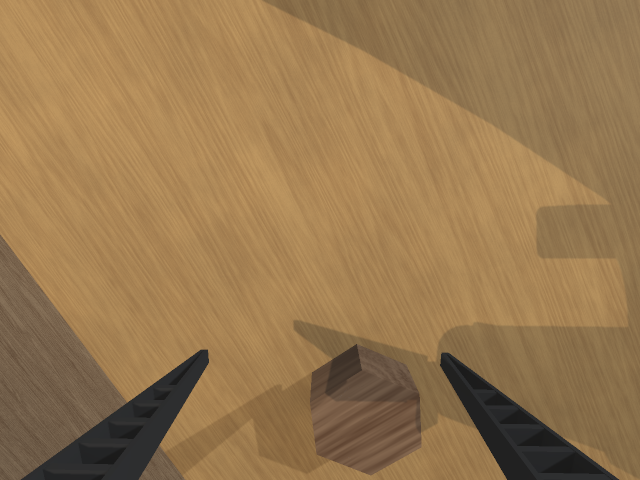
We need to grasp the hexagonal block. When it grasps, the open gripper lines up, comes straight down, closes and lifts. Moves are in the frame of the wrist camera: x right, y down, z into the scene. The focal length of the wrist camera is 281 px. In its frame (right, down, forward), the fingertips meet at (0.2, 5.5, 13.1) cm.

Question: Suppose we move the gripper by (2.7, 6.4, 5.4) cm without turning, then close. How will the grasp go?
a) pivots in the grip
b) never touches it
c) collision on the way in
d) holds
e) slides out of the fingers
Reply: d

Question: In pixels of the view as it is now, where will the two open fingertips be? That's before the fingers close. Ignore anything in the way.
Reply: (282, 419) and (446, 422)

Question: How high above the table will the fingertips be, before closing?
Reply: 1.4 cm

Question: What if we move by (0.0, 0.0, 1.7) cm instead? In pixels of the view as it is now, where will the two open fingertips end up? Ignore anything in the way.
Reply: (221, 342) and (426, 345)

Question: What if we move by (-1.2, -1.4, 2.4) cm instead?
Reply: (204, 313) and (400, 315)

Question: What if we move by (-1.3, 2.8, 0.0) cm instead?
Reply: (180, 415) and (412, 418)
